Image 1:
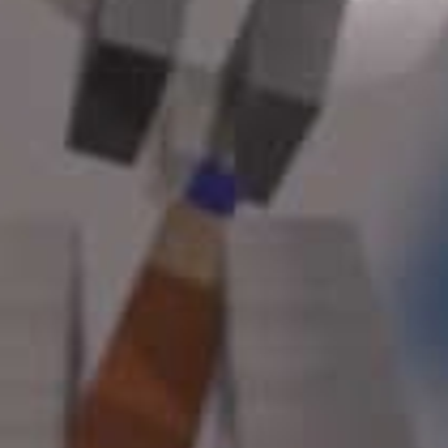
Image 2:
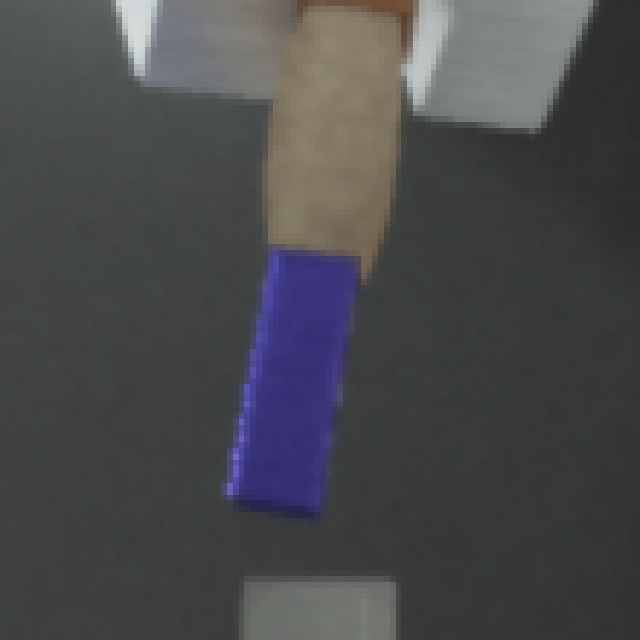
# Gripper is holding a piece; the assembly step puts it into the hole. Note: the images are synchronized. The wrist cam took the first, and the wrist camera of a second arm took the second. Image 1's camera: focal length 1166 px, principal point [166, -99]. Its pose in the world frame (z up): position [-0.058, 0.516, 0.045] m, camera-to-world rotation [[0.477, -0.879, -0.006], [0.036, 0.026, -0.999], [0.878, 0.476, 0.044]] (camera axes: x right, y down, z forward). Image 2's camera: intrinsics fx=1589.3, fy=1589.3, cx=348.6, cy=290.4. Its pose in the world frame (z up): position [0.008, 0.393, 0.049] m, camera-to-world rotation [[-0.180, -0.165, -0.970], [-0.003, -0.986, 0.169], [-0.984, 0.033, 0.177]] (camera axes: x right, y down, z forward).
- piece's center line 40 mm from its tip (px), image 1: [152, 378]
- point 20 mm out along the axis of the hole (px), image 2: [322, 270]
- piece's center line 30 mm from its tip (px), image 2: [353, 40]
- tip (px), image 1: [213, 192]
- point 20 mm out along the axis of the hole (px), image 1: [182, 275]
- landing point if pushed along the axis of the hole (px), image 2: [273, 586]
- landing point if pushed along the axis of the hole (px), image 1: [213, 173]
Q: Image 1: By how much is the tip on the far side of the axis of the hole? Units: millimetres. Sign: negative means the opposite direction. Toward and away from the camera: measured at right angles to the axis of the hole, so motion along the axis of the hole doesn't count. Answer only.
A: -0.6
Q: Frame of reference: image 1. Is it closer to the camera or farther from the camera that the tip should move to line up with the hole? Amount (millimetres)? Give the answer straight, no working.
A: farther, 0.6 mm
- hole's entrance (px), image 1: [186, 178]
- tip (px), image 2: [275, 509]
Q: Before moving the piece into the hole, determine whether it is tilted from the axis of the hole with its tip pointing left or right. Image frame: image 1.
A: right
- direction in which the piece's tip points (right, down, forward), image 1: [0.15, -0.08, 0.99]
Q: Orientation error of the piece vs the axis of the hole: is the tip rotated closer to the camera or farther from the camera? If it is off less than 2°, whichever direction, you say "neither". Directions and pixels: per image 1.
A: farther
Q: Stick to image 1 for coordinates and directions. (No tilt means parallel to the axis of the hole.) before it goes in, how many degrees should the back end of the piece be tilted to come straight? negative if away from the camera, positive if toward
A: -7.5°
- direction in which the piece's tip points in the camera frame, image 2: [-0.15, 0.95, -0.27]
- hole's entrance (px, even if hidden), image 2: [319, 591]
